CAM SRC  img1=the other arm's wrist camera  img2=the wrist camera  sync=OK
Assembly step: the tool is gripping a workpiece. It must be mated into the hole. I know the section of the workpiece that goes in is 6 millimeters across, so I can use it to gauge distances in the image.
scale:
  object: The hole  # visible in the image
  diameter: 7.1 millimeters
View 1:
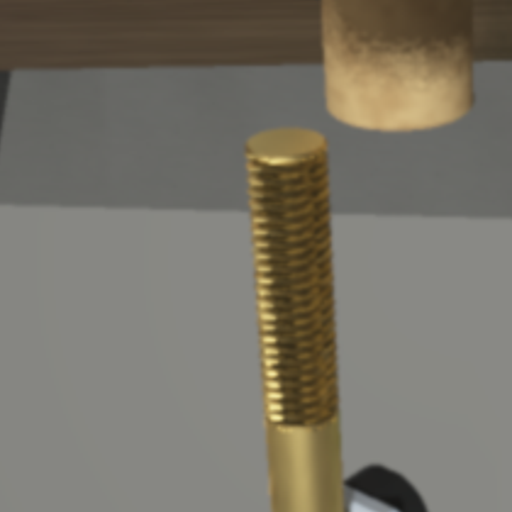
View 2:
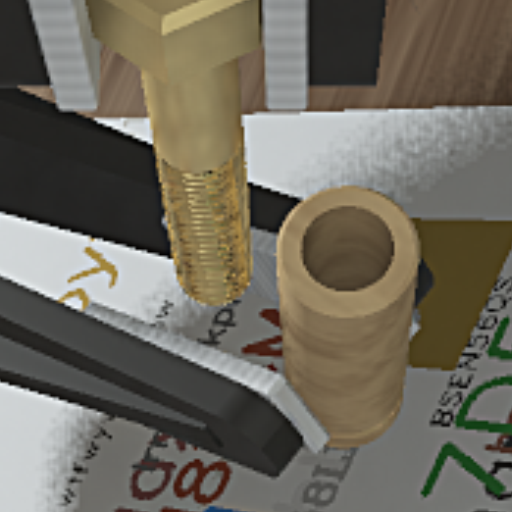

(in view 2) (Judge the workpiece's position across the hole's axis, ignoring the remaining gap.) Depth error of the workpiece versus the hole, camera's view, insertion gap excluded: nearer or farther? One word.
nearer
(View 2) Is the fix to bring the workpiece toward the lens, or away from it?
Away from the lens, 1.1 mm.
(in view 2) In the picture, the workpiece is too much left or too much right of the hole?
Too much left
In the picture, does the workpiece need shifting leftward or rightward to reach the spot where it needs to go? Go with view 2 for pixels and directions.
It needs shifting rightward.
